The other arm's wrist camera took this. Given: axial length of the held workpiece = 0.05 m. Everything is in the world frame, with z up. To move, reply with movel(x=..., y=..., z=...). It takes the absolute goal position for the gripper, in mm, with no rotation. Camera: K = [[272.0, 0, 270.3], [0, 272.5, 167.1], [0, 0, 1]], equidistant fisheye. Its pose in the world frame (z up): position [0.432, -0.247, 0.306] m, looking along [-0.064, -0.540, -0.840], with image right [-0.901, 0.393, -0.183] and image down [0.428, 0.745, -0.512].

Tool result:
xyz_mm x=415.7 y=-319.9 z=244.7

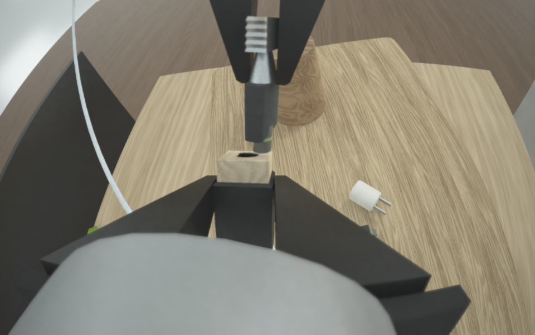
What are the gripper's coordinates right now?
x=415.7 y=-319.9 z=244.7
